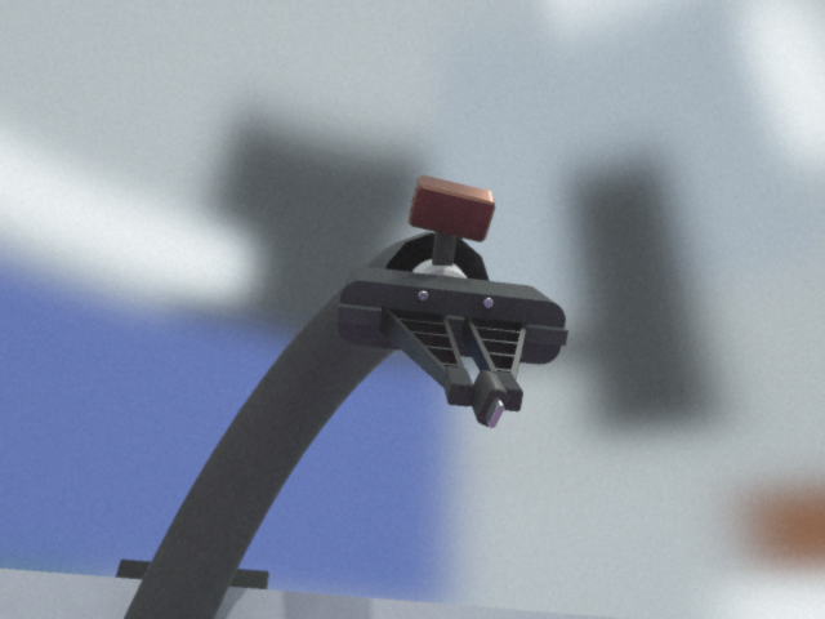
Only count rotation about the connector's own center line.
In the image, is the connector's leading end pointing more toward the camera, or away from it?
toward
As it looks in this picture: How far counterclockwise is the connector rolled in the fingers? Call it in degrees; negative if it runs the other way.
-17.3
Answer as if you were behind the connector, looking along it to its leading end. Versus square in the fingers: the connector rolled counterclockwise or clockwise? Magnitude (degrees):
counterclockwise, 17.3°
